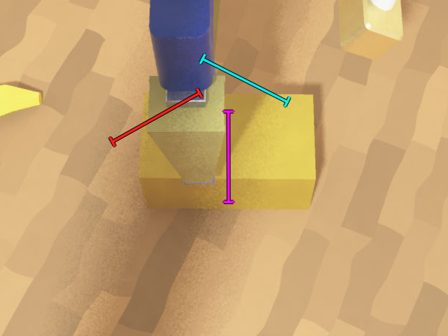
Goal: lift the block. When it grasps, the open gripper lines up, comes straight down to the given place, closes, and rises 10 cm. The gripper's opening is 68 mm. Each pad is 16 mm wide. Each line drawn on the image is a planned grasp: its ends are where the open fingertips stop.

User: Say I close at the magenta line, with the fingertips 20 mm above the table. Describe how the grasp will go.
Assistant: It's held firmly, and lifts cleanly.
